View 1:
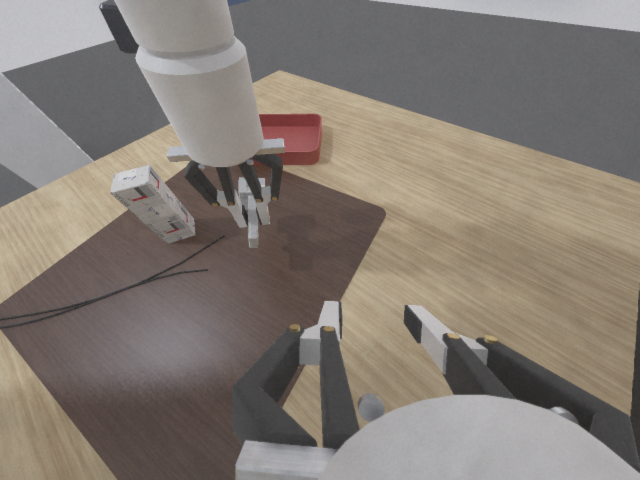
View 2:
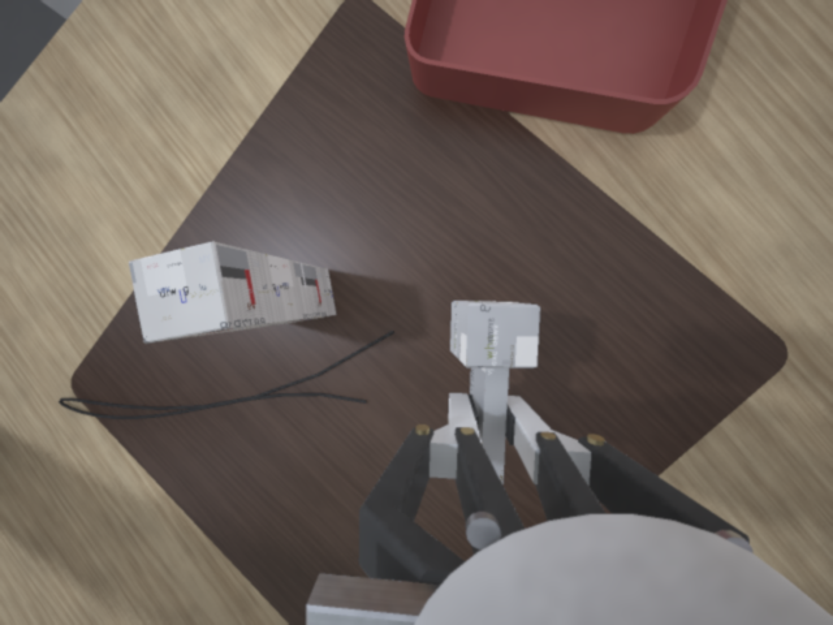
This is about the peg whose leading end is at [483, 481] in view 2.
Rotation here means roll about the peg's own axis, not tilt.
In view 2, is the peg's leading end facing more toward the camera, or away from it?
away
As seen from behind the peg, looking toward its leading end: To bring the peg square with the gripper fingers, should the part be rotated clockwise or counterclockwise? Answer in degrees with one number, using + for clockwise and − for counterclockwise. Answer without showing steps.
9
